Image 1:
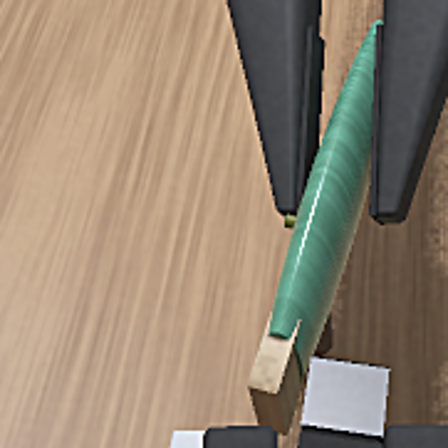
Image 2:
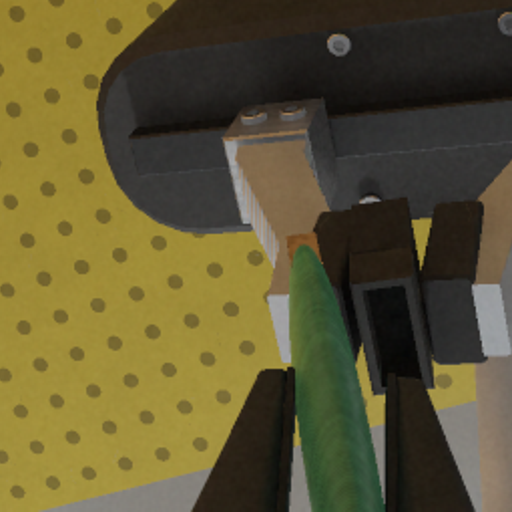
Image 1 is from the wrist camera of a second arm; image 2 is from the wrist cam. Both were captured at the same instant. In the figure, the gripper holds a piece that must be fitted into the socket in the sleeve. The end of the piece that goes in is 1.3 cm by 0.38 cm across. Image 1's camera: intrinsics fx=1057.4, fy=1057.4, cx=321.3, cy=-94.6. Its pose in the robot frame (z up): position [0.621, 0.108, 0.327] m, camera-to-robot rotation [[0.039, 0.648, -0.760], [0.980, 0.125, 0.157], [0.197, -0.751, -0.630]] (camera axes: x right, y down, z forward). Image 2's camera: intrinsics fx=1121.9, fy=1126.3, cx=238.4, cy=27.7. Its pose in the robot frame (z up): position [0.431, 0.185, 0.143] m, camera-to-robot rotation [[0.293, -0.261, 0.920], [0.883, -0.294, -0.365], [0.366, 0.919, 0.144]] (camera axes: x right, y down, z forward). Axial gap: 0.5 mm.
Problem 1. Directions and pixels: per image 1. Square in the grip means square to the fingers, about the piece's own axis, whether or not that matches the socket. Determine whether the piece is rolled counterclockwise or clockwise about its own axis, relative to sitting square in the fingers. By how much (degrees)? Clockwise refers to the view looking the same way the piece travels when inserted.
counterclockwise, 8°
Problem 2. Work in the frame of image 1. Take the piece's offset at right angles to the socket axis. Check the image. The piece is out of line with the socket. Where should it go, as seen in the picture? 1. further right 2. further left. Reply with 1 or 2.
1
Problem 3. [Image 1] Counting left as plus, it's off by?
9.1 mm
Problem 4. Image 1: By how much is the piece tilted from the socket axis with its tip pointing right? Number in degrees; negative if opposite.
-8
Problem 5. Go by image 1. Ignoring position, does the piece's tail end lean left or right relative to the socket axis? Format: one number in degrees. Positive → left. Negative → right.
-8
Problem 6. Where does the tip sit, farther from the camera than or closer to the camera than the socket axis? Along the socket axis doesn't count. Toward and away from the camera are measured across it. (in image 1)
farther
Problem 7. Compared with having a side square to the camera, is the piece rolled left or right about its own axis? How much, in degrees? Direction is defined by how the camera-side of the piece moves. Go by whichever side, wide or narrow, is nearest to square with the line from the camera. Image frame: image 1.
left, 13°
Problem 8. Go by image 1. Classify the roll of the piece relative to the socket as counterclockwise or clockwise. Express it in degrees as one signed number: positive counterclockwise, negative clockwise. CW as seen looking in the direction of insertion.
-5
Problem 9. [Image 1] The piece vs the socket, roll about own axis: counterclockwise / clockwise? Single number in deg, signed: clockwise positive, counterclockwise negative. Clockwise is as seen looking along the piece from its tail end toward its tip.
+5
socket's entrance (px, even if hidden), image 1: (348, 392)
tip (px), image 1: (267, 411)
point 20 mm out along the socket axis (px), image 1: (367, 233)
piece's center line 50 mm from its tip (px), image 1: (368, 92)
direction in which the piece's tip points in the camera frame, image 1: [-0.28, 0.66, -0.70]
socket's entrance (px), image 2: (392, 336)
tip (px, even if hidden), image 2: (305, 276)
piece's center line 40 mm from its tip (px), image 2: (341, 471)
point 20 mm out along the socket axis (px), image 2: (396, 431)
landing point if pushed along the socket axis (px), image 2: (305, 275)
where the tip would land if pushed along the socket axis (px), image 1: (266, 416)
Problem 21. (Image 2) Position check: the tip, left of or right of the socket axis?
left
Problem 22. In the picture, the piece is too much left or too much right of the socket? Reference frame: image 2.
Too much left
